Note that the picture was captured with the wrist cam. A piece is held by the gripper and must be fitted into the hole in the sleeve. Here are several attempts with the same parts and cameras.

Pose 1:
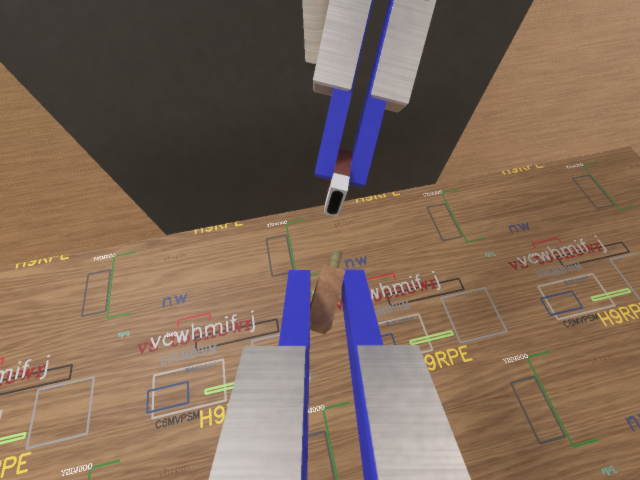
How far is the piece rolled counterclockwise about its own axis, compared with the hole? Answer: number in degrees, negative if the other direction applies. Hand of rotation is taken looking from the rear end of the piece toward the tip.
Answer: 1
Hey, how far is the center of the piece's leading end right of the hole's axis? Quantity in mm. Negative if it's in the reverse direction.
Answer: 5
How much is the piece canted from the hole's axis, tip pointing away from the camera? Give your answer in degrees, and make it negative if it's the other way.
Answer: -9
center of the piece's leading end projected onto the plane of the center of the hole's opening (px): (342, 210)

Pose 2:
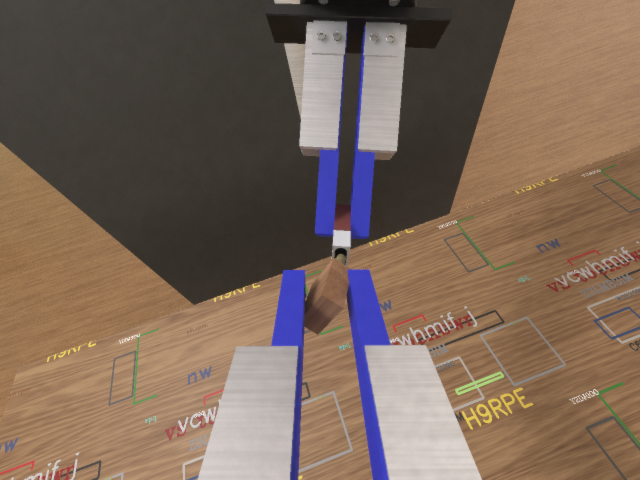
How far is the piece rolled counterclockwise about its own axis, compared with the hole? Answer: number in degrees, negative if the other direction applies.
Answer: -27
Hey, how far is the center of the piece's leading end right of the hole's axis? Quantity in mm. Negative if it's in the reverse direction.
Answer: -3
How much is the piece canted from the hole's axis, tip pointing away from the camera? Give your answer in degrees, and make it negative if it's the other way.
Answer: 17
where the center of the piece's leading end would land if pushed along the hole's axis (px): (334, 261)

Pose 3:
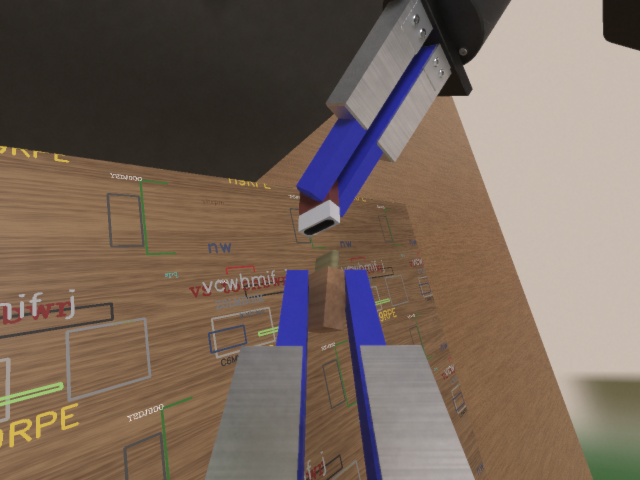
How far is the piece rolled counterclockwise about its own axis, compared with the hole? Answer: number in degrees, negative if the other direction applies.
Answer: 19
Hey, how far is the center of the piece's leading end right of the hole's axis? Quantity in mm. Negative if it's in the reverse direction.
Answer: 4
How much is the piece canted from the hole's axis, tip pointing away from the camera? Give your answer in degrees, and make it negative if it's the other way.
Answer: -7
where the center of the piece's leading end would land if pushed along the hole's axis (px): (326, 224)

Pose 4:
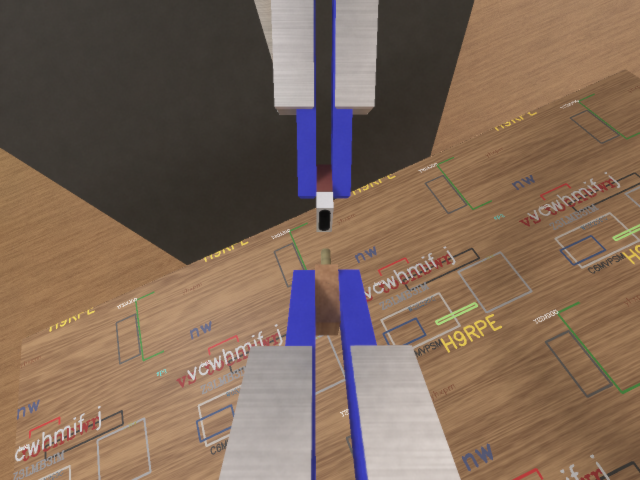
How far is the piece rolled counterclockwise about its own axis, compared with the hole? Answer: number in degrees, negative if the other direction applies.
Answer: 0
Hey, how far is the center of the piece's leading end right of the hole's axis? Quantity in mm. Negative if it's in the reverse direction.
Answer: 0
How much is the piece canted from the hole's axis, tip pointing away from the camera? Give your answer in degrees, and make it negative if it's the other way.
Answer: 0
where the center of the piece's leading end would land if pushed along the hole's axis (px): (324, 220)
